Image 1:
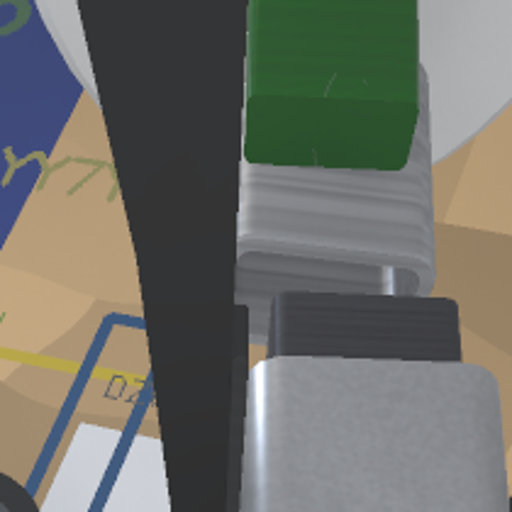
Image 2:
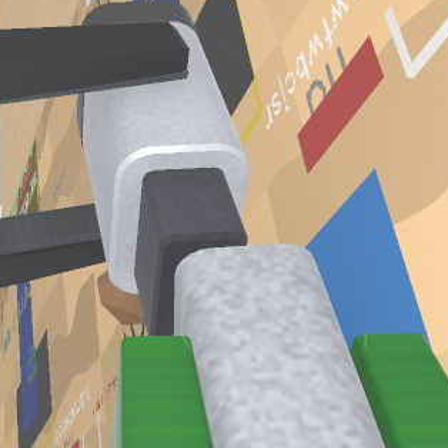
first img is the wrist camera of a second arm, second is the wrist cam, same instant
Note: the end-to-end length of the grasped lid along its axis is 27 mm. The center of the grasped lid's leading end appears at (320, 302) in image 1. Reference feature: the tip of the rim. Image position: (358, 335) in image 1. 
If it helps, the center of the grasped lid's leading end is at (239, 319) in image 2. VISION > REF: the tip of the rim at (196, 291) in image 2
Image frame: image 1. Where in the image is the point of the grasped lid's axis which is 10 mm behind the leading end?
(320, 230)
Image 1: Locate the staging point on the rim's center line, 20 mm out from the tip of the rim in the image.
(353, 192)
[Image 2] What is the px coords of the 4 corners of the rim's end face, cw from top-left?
(160, 234), (249, 230), (229, 343), (148, 347)
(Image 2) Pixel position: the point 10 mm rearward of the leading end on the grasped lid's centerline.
(261, 400)
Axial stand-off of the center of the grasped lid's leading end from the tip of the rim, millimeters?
7.2 mm
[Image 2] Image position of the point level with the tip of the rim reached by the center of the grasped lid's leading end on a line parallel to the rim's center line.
(223, 269)
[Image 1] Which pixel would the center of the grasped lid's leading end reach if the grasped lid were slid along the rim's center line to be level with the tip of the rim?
(321, 355)
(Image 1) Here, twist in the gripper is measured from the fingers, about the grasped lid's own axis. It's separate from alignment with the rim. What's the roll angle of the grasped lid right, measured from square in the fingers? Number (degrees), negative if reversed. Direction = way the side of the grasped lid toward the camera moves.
+5
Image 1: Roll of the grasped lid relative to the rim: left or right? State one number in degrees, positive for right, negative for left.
+4
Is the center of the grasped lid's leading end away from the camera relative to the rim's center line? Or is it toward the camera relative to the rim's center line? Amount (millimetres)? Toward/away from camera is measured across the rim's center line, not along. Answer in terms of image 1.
2.1 mm away
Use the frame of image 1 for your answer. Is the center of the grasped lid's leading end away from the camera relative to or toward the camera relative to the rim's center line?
Away
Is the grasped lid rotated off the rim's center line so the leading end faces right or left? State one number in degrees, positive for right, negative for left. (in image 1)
-1
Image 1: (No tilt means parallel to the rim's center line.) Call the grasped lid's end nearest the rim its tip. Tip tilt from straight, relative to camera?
2° away from the camera.
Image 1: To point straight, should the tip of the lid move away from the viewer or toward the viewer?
toward
